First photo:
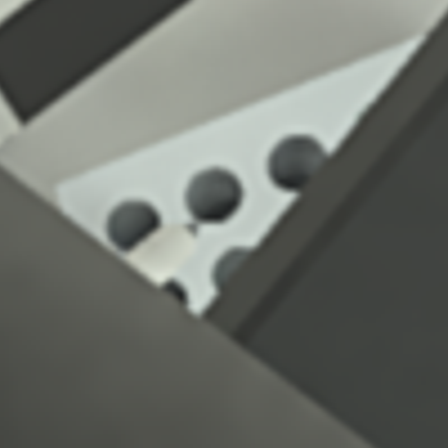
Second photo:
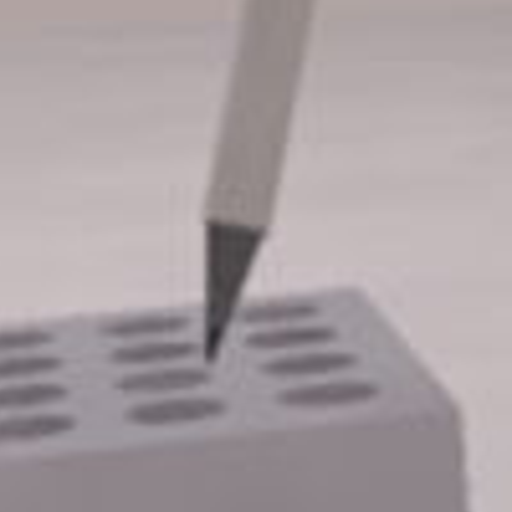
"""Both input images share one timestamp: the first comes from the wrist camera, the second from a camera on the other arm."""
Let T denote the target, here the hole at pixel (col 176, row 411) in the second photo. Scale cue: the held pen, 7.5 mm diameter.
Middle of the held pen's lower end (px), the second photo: (209, 363)
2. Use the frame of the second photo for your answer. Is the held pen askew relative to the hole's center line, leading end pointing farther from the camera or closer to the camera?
Closer
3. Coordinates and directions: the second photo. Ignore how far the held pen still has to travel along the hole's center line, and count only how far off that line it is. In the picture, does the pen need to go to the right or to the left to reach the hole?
It needs to go to the left.
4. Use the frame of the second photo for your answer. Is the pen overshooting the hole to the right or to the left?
right
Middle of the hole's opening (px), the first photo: (213, 195)
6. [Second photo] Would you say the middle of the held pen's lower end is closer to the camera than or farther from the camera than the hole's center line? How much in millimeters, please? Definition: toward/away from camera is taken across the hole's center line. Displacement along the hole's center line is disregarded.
5 mm farther
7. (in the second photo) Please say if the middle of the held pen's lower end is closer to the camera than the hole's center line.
No
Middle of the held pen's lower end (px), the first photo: (198, 223)
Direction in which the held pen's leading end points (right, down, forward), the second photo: [-0.19, 0.98, 0.04]
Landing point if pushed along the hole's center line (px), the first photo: (199, 226)
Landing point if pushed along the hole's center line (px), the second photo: (212, 397)
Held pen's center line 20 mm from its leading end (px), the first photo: (164, 252)
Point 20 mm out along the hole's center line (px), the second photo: (154, 217)
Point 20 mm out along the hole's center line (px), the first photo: (205, 179)
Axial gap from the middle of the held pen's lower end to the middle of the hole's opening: 4 mm
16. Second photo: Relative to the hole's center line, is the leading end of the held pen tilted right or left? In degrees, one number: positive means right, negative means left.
-17.3
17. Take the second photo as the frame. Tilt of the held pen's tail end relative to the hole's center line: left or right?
Right
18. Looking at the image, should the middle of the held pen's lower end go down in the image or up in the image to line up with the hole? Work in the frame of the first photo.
Up
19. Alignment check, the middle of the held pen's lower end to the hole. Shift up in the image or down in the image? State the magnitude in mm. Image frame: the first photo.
6 mm up
